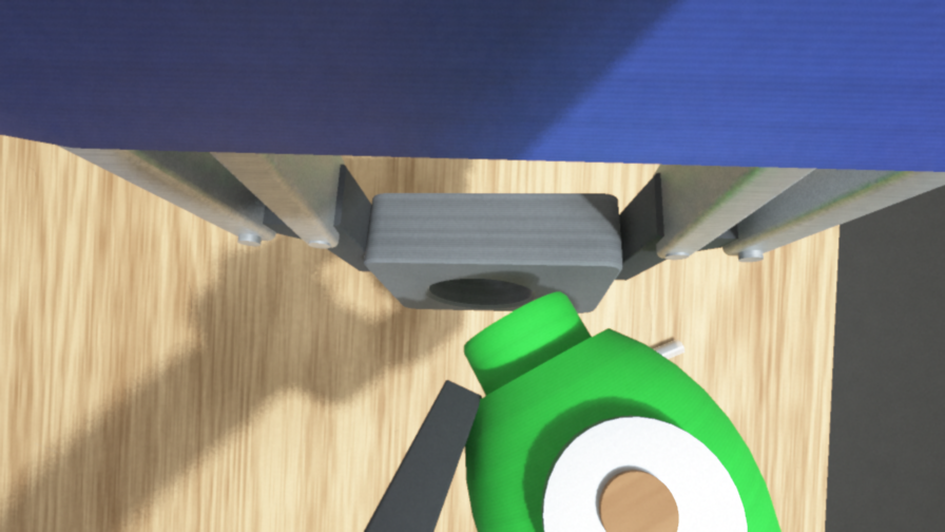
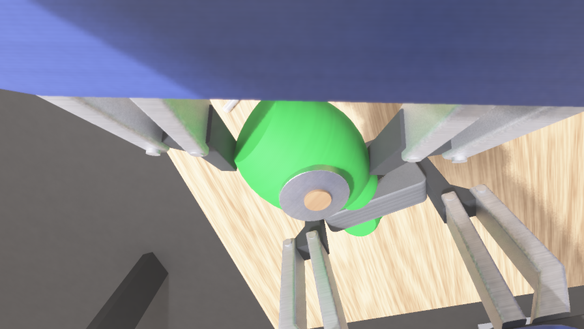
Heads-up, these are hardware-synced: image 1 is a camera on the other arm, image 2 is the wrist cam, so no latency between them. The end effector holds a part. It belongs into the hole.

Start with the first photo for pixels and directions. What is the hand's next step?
Tilt the part's rear end 31 deg left and 3 deg towards the camera, pivoting on its tip. Move the part 8 mm left and 27 mm away from the camera. Then slide it straight in.
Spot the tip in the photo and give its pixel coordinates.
(512, 320)
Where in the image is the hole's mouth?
(480, 295)
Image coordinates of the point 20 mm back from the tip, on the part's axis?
(558, 401)
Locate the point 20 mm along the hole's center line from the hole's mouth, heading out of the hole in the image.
(477, 364)
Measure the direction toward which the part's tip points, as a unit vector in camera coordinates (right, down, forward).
[-0.47, -0.84, 0.26]
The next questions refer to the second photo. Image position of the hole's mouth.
(364, 164)
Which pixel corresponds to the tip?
(358, 188)
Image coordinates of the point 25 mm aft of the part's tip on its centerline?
(325, 168)
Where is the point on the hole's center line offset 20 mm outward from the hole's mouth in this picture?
(358, 142)
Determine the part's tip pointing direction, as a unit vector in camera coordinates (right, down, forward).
[0.79, 0.43, 0.45]
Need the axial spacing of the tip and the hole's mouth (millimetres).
13
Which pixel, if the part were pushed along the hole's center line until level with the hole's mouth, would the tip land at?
(363, 201)
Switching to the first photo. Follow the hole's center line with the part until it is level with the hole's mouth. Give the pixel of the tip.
(513, 265)
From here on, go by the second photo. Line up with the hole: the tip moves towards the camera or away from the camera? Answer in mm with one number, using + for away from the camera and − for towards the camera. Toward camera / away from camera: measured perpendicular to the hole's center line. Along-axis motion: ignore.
28
